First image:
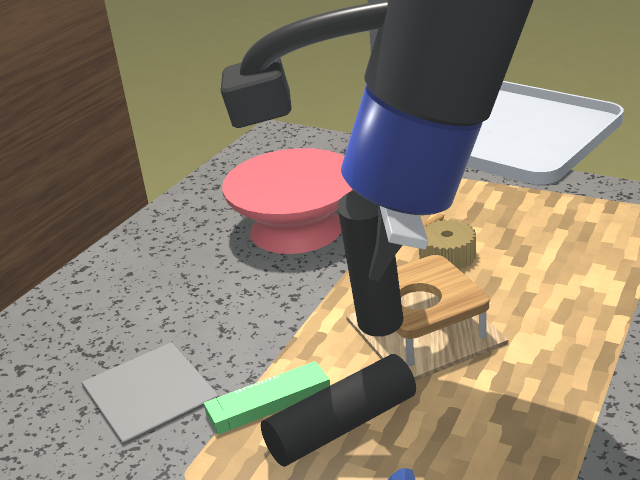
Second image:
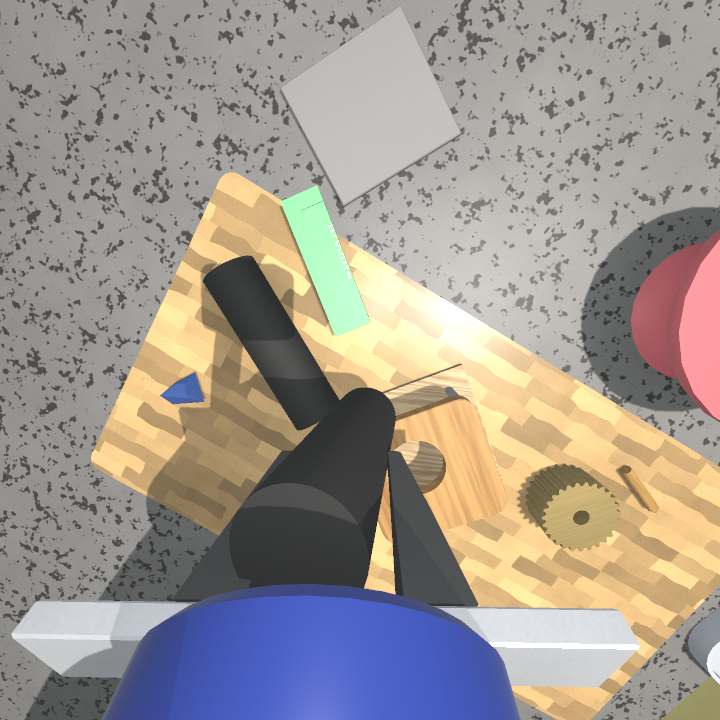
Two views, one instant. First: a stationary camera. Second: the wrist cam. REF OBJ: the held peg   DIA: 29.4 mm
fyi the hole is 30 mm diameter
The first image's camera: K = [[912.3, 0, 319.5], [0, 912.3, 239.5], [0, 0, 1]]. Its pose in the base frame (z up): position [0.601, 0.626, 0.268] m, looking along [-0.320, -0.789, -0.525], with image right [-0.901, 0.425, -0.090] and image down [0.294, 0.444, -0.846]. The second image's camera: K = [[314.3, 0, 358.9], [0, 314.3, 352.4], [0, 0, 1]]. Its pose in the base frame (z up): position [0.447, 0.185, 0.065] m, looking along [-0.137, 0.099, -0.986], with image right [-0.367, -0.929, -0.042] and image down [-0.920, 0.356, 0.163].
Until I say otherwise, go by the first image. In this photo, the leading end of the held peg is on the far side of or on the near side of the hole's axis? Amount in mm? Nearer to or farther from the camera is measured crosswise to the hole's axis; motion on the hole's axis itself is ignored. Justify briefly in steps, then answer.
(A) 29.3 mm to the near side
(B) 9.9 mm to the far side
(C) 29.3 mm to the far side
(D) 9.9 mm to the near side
The first image: tip at [380, 319], hole at [419, 296]
The second image: tip at [365, 416], hole at [416, 468]
Let g be the gap along the axis, d the offset away from the first image's camera, and s the offset to the right in the first image
s ≈ -25.9 mm
In the first image it looks -14.3 mm out along the axis: 0.81 g + 0.58 d + 0.02 s = -14.3
In the second image it looks -17.7 mm across the axis (right is positive): 0.93 d - 0.37 s = -17.7
Solving: g = 4.0 mm, d = -29.3 mm
Final answer: A
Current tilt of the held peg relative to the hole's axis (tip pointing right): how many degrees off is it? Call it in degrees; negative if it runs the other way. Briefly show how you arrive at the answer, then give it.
Tip at [380, 319]
50 mm back along its center line: [371, 260]
If it were straight, that would be at [375, 253]
The difference has a component of 4.5 px left
At about 1.66 px/mm, that's 4.5 / 1.66 = 2.7 mm
Its tail end leans asin(2.7 / 50) = 3° that way, so its tip points right
Final answer: 3
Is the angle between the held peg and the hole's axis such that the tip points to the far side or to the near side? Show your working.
If it were straight, the held peg would be seen about 53° from end-on
It's seen about 45° from end-on
Its tail end leans 53 - 45 = 8° to the near side, so its tip points to the far side
Final answer: Far side
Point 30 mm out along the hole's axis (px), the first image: [417, 258]
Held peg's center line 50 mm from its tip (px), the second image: [343, 460]
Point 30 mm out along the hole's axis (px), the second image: [426, 505]
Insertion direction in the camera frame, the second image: [0.04, -0.16, 0.99]
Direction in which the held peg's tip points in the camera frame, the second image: [0.17, -0.09, 0.98]
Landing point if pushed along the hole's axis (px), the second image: [366, 413]
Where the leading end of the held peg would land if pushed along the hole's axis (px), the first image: [380, 324]
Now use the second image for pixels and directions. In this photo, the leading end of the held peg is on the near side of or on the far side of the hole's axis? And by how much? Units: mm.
Near side, 32.2 mm
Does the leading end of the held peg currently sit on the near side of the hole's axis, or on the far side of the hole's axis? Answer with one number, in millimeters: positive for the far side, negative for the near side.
-32.2
